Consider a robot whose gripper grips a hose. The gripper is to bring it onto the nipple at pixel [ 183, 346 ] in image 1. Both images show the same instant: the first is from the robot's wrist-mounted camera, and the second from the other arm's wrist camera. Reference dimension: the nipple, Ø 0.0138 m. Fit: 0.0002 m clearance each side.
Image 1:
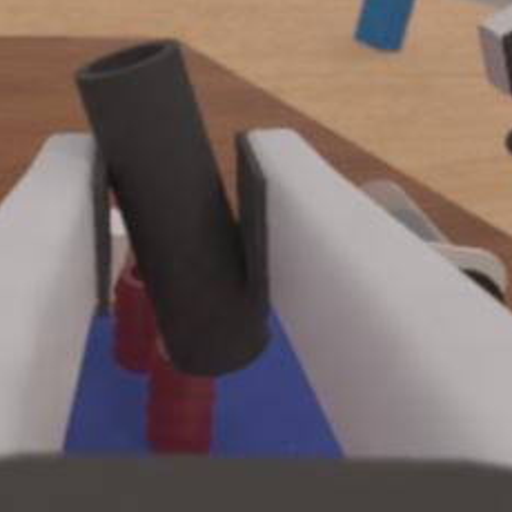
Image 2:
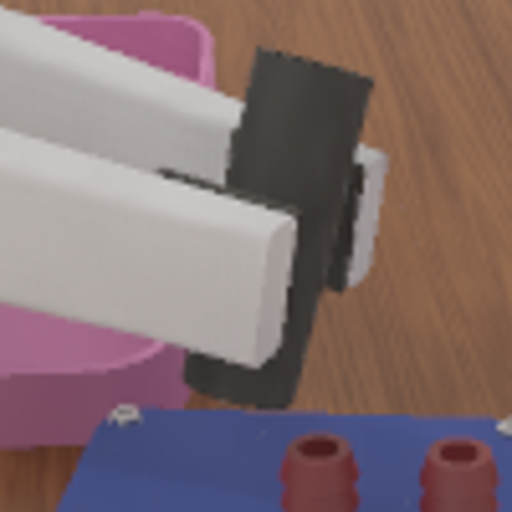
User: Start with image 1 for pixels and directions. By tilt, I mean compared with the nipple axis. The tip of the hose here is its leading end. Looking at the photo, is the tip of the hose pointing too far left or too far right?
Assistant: It's pointing too far right.
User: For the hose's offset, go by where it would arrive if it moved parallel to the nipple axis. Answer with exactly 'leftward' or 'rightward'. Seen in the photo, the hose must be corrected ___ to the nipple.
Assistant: leftward
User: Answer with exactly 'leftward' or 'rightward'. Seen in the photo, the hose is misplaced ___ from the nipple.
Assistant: rightward
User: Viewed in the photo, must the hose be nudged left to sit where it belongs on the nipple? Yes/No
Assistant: Yes
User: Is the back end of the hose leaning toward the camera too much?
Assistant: No
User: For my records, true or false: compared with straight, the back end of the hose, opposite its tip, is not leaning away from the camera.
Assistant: False
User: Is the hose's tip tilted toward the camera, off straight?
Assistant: Yes.
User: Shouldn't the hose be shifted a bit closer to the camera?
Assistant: No
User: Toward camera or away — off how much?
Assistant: 11.3 mm toward the camera.
